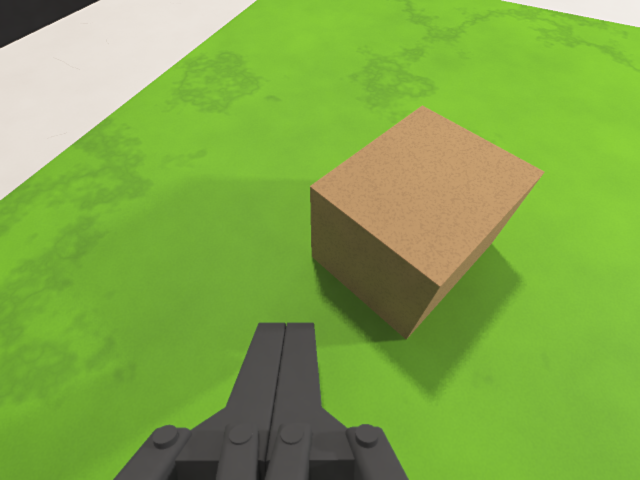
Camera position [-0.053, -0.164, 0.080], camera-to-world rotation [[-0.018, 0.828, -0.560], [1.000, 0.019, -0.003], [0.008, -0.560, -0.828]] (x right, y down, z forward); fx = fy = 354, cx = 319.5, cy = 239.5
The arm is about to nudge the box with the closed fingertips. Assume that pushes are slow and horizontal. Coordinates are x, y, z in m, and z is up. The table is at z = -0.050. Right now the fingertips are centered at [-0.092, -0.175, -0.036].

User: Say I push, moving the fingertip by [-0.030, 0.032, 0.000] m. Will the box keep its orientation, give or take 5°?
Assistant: Yes

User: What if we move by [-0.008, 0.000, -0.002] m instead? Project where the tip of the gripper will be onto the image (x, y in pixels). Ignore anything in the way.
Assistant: [288, 315]

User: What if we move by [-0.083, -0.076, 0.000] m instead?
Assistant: [135, 157]

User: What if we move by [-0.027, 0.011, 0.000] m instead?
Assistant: [321, 266]
